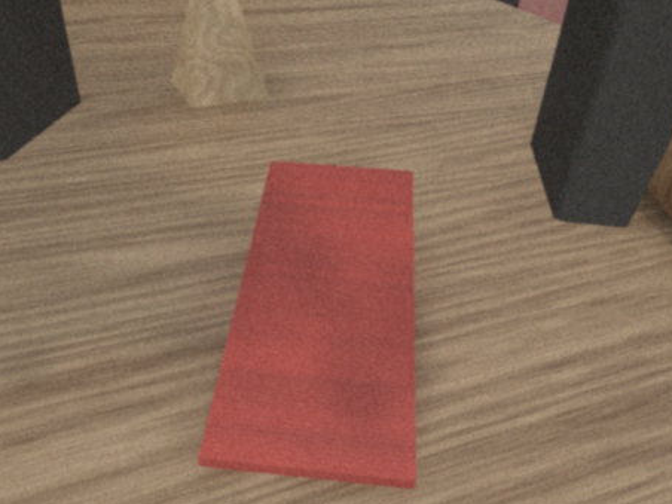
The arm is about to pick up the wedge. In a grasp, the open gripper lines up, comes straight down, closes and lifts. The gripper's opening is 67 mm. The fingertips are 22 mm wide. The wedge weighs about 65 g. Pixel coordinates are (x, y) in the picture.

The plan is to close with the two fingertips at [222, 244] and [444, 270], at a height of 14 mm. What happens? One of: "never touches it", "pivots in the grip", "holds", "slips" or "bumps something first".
holds
